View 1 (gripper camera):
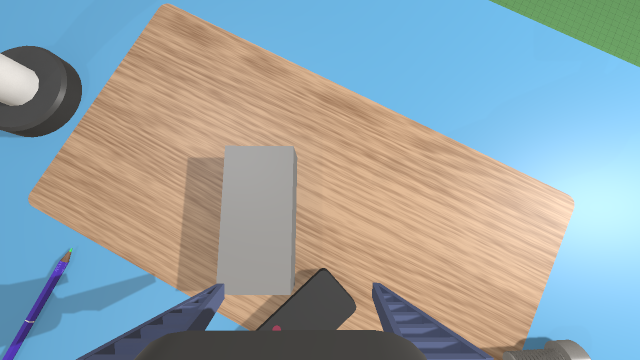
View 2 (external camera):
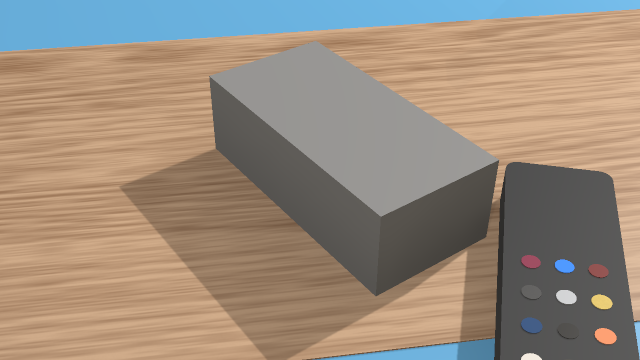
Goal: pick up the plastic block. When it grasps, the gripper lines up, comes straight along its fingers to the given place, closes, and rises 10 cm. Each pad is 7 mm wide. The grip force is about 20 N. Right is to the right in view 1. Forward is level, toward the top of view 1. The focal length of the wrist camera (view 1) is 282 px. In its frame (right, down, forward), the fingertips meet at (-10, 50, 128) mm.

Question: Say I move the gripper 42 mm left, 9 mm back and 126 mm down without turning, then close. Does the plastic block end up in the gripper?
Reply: Yes

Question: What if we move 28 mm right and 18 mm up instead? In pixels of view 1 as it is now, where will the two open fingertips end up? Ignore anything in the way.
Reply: (281, 301) and (453, 300)

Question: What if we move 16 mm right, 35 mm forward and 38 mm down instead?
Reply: (275, 215) and (385, 215)

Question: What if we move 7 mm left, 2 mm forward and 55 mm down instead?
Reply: (241, 268) and (345, 268)

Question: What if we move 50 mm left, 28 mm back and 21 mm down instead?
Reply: (136, 339) and (268, 339)

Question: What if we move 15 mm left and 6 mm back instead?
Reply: (191, 304) and (340, 303)

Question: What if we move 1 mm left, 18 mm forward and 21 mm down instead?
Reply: (237, 246) and (362, 245)

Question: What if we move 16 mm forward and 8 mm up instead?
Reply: (220, 257) and (374, 256)

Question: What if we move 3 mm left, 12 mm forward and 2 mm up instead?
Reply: (218, 264) and (366, 263)
